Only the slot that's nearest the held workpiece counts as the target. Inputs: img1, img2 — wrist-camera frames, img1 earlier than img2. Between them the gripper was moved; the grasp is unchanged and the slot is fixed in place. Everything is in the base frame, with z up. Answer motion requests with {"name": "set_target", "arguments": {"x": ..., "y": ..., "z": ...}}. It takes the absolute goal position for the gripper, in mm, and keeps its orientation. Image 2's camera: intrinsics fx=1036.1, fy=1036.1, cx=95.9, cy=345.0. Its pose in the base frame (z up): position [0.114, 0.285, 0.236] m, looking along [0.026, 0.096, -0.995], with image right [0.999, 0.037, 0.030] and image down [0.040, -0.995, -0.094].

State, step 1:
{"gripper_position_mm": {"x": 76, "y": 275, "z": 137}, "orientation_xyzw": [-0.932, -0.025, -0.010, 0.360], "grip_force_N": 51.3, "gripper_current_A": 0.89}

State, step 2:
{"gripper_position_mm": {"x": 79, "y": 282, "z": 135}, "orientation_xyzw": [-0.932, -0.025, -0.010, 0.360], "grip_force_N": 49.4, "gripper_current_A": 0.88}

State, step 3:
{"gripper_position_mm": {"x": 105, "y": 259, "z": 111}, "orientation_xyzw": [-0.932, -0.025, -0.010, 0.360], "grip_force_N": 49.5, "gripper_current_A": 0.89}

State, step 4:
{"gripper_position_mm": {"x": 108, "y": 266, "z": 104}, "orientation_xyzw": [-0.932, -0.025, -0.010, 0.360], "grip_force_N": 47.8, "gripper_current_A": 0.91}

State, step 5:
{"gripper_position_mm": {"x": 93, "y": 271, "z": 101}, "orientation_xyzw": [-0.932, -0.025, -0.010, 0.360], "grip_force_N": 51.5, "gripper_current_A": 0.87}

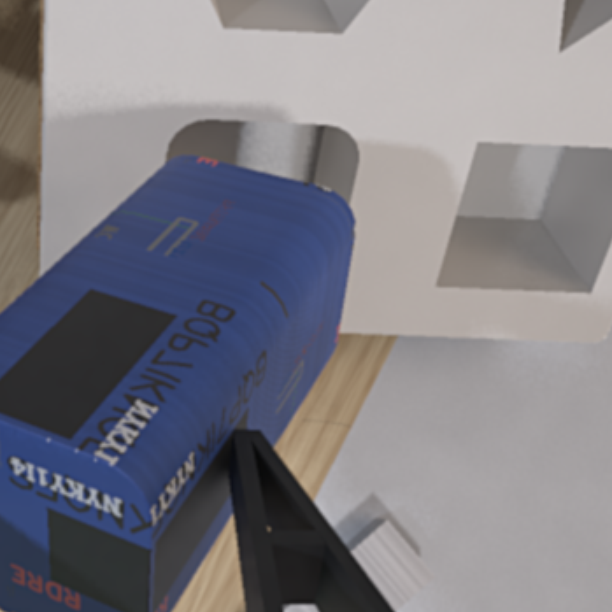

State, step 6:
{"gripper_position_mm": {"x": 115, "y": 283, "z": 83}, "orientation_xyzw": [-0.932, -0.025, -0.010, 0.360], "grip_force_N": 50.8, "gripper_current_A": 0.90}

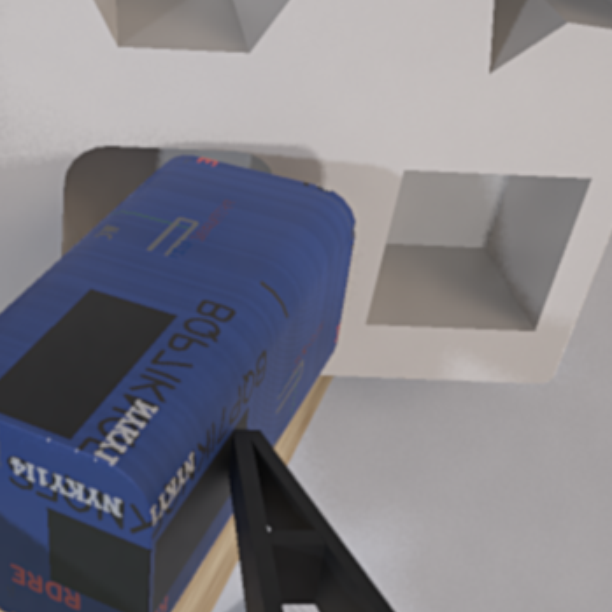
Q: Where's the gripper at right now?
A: {"x": 115, "y": 283, "z": 83}
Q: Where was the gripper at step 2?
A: {"x": 79, "y": 282, "z": 135}
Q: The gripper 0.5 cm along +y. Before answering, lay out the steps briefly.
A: Now at {"x": 115, "y": 283, "z": 83}
Move by {"x": 0, "y": 5, "z": 0}
x: 115 + 0 = 115
y: 283 + 5 = 288
z: 83 + 0 = 83
=> {"name": "set_target", "arguments": {"x": 115, "y": 288, "z": 83}}
